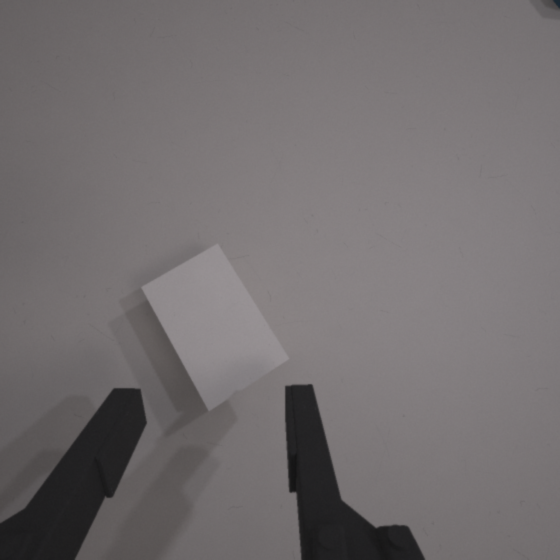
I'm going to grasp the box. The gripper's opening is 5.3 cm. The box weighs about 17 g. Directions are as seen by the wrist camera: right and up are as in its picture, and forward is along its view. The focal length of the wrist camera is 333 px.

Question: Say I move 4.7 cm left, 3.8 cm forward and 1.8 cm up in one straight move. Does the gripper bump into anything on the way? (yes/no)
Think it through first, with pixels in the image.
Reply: Path of the gripper's tip: (215, 404) to (134, 338)
Height above the table: 4.6 cm to 1.3 cm
After 3.1 cm, a finger hits the box at (253, 381).
Answer: yes
